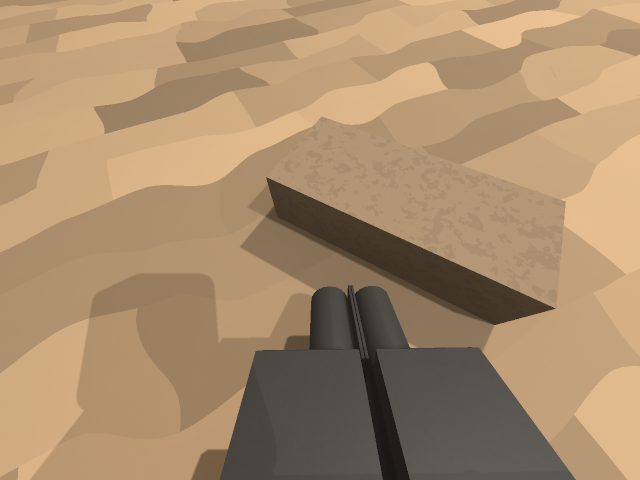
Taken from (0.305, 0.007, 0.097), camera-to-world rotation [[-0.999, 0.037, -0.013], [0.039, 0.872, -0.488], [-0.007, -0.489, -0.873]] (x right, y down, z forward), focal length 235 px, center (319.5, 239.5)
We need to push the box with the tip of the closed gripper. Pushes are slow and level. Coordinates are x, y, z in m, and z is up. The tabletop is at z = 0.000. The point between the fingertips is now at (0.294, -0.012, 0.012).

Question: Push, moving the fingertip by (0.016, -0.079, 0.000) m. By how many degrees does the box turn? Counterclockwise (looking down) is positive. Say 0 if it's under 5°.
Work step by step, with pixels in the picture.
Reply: The push goes from (349, 309) to (303, 156).
In the picture, it goes mostly up.
The center of mass is at (399, 210).
The push's line passes left of the center of mass.
Pushing up, left of the center of mass, turns it clockwise.
Answer: -31

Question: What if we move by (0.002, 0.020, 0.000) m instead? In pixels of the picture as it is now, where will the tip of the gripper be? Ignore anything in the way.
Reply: (347, 376)
